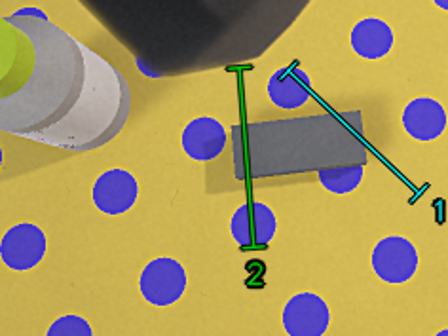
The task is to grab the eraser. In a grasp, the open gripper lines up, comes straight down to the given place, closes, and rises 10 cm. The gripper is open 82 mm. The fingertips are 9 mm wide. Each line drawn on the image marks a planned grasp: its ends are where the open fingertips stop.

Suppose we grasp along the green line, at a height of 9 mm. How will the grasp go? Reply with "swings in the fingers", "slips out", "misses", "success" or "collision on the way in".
success
